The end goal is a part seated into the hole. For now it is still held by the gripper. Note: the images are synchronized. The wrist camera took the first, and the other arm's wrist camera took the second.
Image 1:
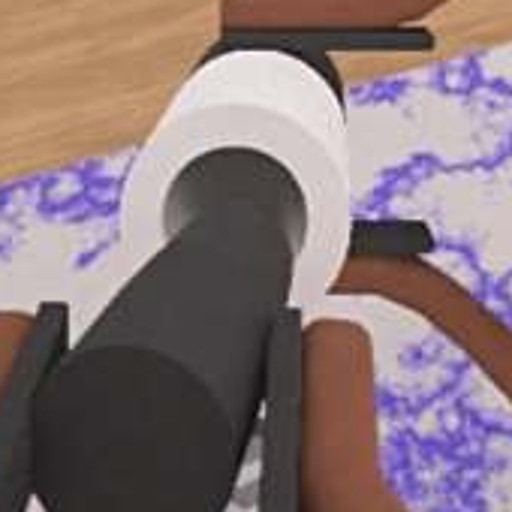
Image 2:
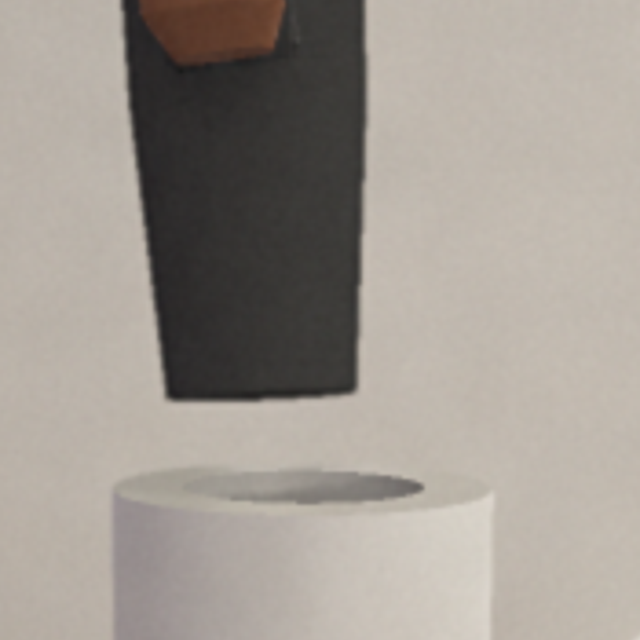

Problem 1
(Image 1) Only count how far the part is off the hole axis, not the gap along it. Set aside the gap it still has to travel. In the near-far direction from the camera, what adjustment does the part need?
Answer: Move it nearer the camera.

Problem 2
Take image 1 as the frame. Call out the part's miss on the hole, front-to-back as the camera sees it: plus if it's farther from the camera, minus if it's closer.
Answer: +2 mm

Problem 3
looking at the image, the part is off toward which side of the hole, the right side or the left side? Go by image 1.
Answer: the right side

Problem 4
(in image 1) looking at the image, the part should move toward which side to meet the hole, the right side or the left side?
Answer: the left side

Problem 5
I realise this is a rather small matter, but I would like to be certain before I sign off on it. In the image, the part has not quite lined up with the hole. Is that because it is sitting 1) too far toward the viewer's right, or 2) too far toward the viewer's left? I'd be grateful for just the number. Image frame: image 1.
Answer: 1

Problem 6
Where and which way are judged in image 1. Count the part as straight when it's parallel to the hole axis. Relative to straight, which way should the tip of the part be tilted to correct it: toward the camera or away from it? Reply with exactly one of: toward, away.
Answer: away

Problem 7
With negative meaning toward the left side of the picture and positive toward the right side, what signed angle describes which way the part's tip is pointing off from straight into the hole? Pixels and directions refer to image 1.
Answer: +6°
